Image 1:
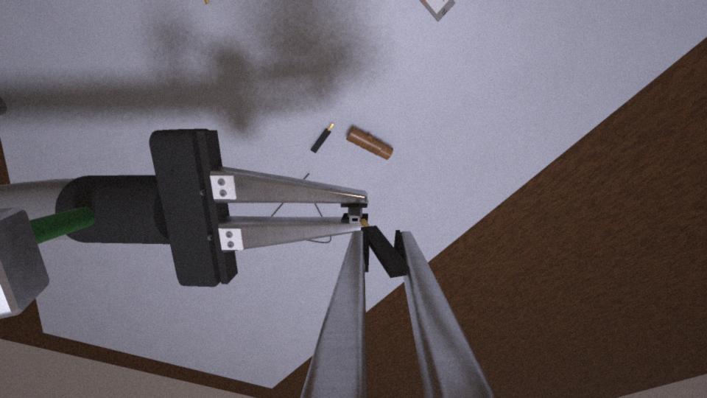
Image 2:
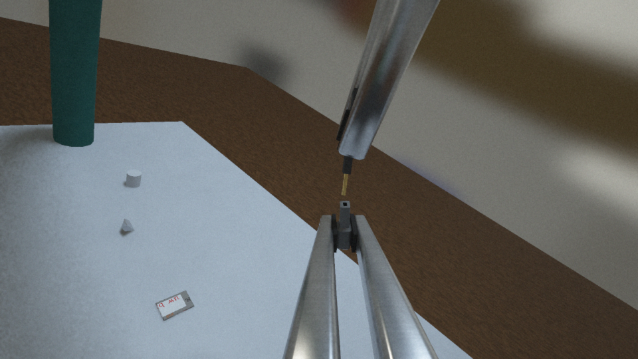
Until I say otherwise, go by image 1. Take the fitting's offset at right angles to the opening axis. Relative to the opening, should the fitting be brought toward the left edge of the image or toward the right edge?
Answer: It should be brought toward the left edge.
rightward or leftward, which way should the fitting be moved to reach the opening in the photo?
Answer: leftward
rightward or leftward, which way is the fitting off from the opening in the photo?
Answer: rightward
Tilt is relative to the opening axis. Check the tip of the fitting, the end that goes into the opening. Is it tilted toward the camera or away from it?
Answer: Toward the camera
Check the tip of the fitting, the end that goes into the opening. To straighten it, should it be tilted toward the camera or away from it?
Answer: Away from it
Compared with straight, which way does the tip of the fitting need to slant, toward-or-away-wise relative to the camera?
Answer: Away from the camera
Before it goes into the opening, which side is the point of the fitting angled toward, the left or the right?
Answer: It's angled toward the left.
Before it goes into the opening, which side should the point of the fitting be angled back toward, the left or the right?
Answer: It should be angled back toward the right.
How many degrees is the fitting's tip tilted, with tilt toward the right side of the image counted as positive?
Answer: -16.8°
